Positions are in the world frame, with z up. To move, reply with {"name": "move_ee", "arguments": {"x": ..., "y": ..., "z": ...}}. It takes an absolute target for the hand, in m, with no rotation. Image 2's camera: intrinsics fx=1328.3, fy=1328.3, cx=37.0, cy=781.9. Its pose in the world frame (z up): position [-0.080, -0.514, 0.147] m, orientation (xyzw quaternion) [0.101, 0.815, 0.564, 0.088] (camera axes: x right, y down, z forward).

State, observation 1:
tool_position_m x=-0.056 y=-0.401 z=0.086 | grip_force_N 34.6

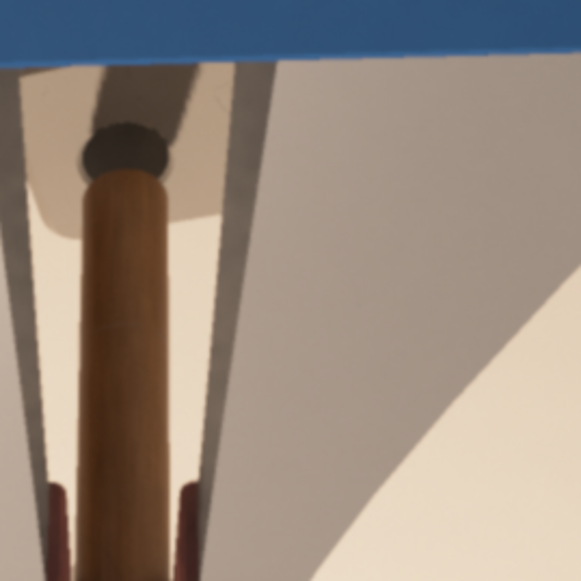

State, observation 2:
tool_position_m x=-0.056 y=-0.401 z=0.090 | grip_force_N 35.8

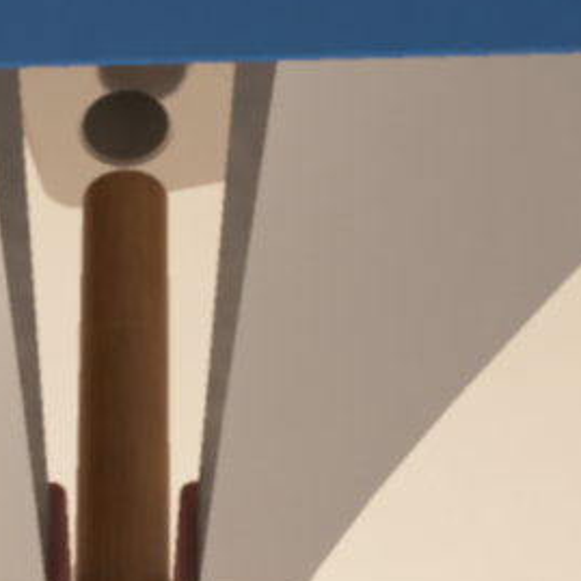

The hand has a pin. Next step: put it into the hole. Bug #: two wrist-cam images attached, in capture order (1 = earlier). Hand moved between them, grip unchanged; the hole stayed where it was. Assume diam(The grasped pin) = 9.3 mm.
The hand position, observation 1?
x=-0.056 y=-0.401 z=0.086
